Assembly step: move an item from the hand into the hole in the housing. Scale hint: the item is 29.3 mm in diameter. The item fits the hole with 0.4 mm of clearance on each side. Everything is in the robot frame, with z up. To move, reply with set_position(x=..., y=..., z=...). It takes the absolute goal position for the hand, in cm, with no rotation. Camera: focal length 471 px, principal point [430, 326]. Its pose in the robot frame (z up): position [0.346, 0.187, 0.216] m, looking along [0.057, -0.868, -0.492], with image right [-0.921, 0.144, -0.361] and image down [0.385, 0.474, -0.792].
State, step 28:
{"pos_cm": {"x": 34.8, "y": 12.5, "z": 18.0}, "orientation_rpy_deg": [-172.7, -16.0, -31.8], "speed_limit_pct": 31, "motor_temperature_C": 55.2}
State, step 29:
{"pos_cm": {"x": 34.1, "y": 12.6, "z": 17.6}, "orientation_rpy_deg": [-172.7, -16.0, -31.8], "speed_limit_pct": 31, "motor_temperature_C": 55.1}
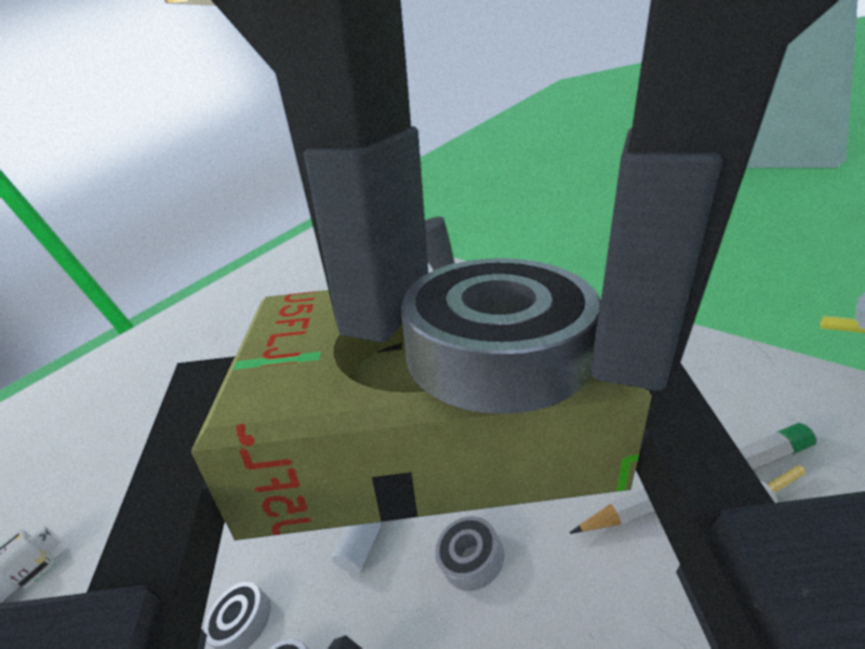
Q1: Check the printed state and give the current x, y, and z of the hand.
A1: {"x": 34.1, "y": 12.6, "z": 17.6}
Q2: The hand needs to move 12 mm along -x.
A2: set_position(x=32.9, y=12.6, z=17.6)
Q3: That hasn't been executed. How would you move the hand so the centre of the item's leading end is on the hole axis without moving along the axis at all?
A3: set_position(x=35.2, y=11.6, z=18.0)
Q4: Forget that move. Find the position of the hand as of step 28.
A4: {"x": 34.8, "y": 12.5, "z": 18.0}
